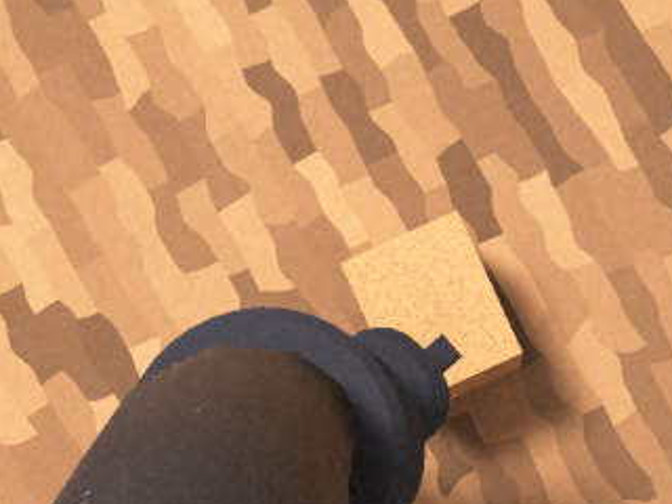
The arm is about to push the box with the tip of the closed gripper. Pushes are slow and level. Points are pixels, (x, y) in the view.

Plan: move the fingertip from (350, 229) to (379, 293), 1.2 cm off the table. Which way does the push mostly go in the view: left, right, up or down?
down

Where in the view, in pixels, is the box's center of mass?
(436, 319)

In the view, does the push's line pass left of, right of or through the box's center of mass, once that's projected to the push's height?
Left of it

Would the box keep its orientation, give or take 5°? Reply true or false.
false
